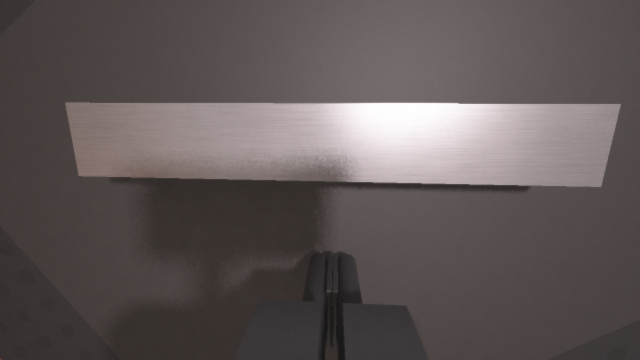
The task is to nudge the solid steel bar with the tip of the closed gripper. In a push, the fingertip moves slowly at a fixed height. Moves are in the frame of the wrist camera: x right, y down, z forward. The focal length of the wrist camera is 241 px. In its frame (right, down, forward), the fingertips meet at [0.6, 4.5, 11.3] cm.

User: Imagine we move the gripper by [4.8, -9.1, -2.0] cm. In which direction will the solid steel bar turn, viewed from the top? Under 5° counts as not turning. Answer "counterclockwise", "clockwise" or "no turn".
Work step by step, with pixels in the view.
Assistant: The push goes from [332, 275] to [459, 60].
In the view, it goes mostly up.
The center of mass is at [325, 142].
The push's line passes right of the center of mass.
Pushing up, right of the center of mass, turns it counterclockwise.
Answer: counterclockwise

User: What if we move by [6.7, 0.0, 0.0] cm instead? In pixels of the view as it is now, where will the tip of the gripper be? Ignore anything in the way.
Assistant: [475, 275]
